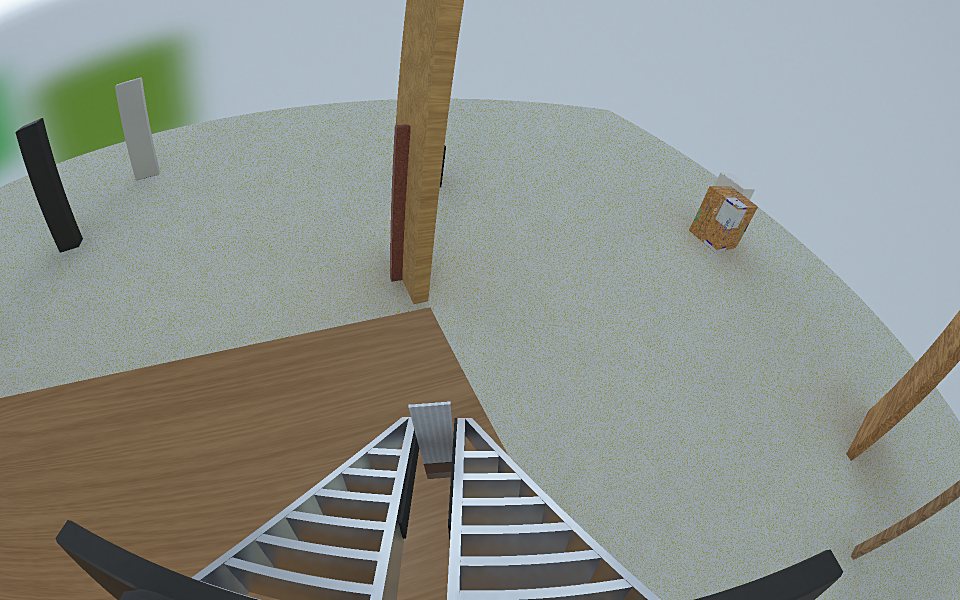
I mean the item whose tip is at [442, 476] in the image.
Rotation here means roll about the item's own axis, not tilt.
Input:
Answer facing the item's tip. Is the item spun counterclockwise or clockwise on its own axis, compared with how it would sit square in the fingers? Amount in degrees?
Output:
7° clockwise
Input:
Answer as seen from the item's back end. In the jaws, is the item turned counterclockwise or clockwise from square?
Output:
Counterclockwise
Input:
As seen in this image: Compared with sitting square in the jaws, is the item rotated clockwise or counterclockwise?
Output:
Counterclockwise
